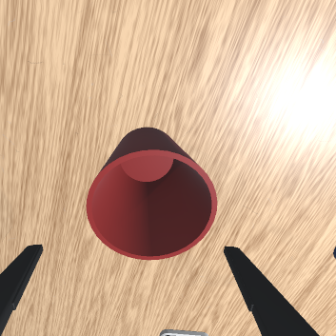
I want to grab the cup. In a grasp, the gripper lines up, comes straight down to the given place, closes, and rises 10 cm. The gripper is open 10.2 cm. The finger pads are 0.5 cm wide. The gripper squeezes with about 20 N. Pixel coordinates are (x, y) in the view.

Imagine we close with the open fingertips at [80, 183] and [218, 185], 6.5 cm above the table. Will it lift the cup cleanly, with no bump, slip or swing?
Yes.
